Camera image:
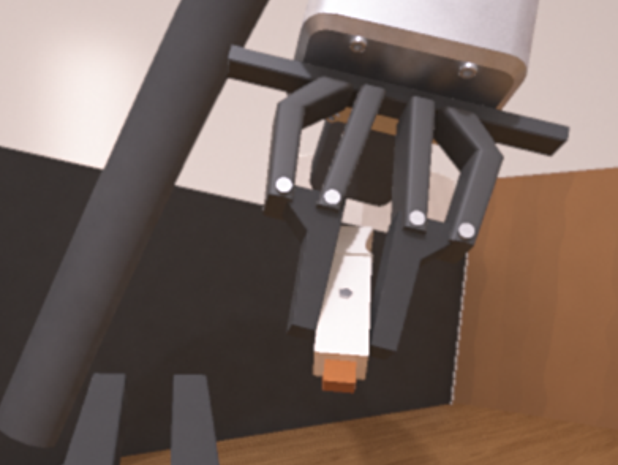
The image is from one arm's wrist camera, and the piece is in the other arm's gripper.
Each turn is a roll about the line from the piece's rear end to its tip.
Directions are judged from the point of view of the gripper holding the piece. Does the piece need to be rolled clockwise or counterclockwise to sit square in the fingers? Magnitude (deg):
counterclockwise, 14 degrees
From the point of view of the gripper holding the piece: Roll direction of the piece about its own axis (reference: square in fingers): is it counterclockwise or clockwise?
clockwise
